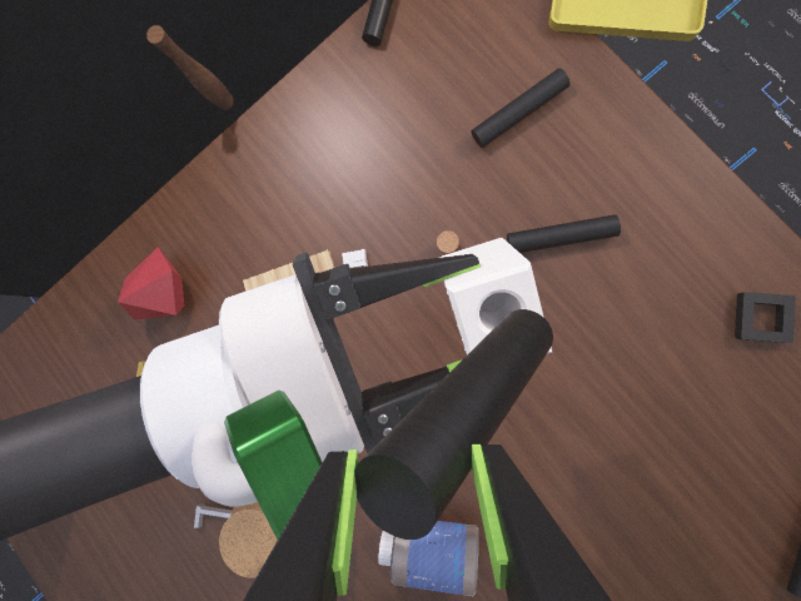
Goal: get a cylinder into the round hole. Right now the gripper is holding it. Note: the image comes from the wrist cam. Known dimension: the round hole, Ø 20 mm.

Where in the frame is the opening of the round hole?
(501, 313)
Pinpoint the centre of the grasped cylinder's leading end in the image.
(525, 334)
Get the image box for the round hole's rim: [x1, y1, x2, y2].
[480, 293, 522, 333]
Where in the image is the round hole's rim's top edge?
(502, 293)
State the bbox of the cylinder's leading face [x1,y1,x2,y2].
[500, 309, 553, 359]
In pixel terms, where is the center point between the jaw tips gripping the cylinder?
(414, 457)
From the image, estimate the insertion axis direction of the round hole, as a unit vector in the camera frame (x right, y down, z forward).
[0.00, -0.30, 0.95]
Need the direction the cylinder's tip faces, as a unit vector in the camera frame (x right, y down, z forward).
[0.50, -0.29, 0.82]
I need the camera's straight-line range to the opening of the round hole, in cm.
23.1 cm
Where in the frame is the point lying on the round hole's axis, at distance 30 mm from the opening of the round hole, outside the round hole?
(516, 337)
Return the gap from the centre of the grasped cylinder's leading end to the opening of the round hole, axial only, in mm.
48.2 mm
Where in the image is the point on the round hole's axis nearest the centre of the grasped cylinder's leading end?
(527, 356)
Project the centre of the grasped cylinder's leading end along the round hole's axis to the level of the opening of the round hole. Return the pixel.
(500, 296)
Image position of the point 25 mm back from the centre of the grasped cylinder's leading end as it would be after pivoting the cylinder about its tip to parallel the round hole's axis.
(545, 363)
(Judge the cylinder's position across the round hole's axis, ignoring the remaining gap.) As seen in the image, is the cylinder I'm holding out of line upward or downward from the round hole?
upward
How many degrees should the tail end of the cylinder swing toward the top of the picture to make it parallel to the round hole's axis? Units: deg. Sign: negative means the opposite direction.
2
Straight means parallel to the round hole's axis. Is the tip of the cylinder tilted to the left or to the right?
The tip is tilted to the right.
